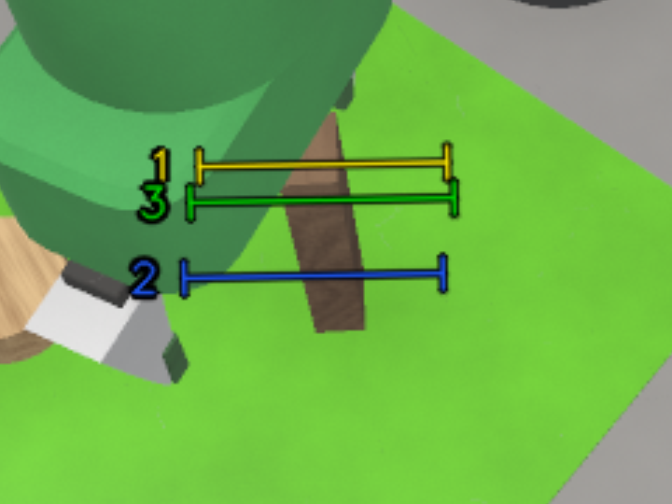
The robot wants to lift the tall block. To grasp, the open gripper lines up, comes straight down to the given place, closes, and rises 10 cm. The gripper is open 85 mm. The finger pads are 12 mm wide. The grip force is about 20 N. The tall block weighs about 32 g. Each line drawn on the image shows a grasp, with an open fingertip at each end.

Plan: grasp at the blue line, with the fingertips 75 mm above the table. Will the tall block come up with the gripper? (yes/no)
no
